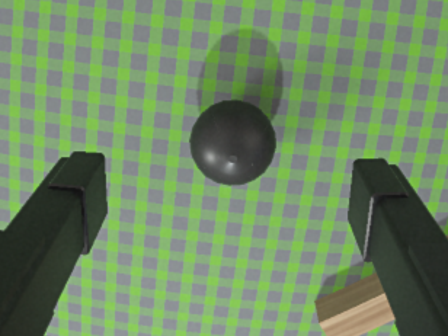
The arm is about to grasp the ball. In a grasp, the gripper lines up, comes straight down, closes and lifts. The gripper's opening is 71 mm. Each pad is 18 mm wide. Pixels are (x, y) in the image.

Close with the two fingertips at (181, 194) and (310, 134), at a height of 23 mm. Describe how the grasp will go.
It's held firmly, and lifts cleanly.
